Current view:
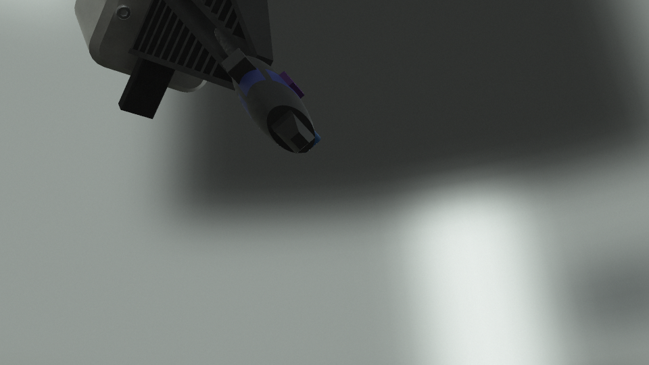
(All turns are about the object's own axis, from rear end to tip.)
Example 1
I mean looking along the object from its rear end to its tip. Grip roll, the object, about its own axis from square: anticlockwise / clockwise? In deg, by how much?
24.9° anticlockwise
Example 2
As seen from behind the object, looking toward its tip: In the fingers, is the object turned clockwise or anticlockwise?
anticlockwise
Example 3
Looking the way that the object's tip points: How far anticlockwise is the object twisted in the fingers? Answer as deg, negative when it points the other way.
24.9
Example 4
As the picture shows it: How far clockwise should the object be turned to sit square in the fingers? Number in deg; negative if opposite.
-24.9
